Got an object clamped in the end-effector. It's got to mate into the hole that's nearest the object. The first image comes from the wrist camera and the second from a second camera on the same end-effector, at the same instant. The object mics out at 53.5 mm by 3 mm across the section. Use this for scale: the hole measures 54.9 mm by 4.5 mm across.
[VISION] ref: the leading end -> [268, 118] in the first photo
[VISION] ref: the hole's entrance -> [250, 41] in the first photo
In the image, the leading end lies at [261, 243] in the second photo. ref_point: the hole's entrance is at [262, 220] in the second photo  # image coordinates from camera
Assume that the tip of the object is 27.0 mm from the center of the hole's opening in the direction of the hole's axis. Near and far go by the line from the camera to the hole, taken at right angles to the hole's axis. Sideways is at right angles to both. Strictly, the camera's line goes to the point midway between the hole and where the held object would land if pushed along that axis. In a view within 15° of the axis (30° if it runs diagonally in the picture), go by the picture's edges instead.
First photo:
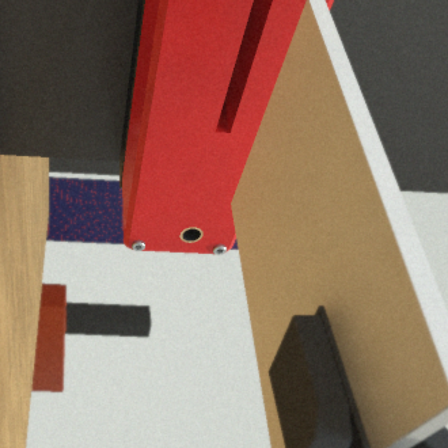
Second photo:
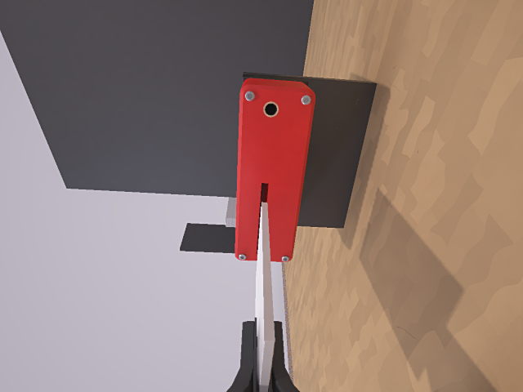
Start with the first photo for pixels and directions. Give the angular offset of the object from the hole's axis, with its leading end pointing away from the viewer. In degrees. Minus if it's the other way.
-0.3
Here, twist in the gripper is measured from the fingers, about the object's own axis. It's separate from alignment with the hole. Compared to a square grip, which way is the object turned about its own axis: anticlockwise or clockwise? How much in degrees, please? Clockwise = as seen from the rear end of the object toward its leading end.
clockwise, 3.7°
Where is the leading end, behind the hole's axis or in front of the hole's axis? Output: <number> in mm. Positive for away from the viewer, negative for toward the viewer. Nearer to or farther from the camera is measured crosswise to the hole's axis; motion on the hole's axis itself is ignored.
2.4
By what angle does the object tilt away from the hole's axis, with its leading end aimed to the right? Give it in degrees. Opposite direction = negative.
0.0
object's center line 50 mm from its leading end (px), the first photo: [312, 301]
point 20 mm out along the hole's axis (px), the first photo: [262, 90]
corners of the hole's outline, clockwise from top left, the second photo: [261, 182], [268, 183], [262, 254], [256, 254]
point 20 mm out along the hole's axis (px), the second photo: [262, 239]
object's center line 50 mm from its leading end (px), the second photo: [262, 316]
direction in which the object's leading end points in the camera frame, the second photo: [-0.02, -0.45, 0.89]
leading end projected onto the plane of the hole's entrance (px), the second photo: [260, 218]
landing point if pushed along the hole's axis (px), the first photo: [252, 49]
